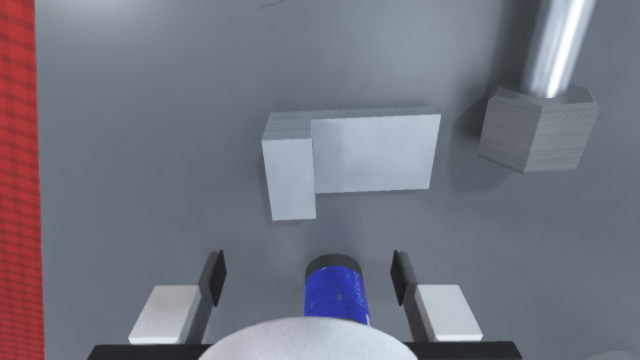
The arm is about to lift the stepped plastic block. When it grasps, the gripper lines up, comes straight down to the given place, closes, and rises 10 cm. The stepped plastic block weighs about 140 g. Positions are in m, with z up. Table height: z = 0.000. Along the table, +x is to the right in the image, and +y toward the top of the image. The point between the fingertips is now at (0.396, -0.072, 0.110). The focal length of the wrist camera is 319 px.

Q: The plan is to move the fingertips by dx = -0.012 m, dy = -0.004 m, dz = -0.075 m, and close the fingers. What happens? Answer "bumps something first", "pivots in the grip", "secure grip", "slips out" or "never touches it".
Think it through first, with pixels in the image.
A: Open fingertips: (233, 179) and (347, 180)
Their height above the table: 0.035 m
Way in: clear.
The fingers overlap it by 0.011 m from their tips.
Width at the pads: 0.028 m
Once gripped, the pads press on it head-on.
Weight: about 140 g
Center of mass: (335, 157), 0.028 m horizontally from the middle of where it's gripped
The pads can hold that.
Answer: secure grip

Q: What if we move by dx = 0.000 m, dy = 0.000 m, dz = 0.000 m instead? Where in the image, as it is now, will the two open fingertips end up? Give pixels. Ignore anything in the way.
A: (224, 262) and (392, 262)

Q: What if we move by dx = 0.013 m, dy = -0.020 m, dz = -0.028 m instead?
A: (266, 249) and (399, 249)

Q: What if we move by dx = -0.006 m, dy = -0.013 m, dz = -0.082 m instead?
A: (246, 185) and (354, 186)

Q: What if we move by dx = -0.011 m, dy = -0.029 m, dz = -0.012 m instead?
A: (218, 285) and (359, 284)

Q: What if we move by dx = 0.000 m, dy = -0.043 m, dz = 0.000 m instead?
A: (238, 324) and (382, 323)

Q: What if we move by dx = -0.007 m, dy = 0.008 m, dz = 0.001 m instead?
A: (203, 249) and (377, 249)

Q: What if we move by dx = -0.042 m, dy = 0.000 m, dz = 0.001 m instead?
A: (123, 264) and (294, 264)

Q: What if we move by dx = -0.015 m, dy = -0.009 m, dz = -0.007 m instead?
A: (197, 265) and (354, 265)
